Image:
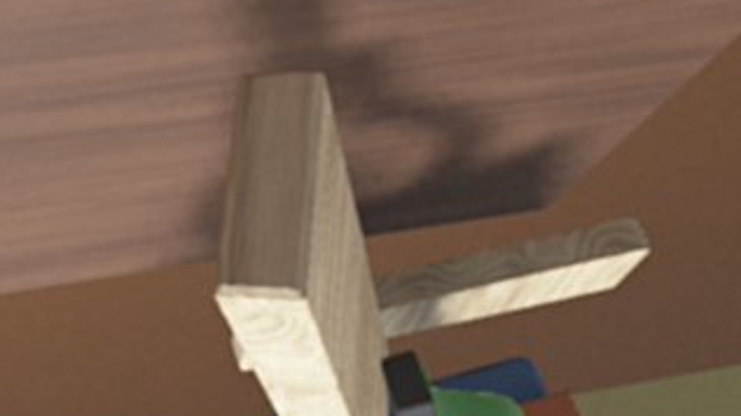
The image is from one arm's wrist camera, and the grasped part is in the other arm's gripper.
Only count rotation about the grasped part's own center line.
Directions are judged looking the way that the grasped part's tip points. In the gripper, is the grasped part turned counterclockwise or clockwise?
counterclockwise
